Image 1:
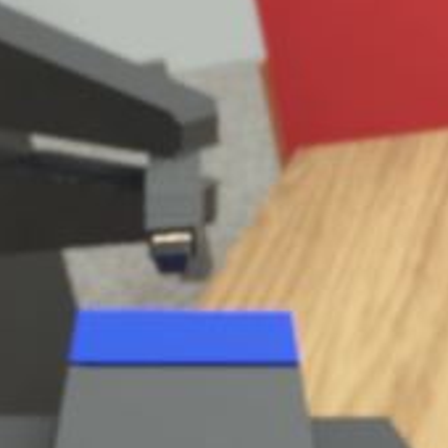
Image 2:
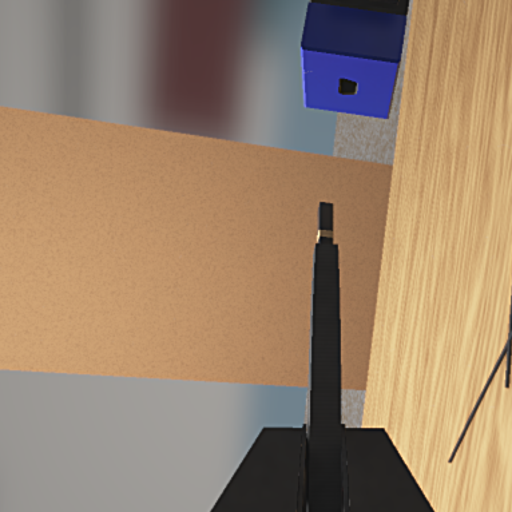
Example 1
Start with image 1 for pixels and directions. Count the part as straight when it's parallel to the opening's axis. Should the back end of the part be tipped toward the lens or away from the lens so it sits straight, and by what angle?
Toward the lens, 8°

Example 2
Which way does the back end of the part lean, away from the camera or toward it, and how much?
Away from the camera, 8 degrees.

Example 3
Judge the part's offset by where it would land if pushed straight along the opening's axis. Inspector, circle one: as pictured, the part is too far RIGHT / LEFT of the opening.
Left

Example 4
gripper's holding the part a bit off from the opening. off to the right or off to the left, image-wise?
to the left
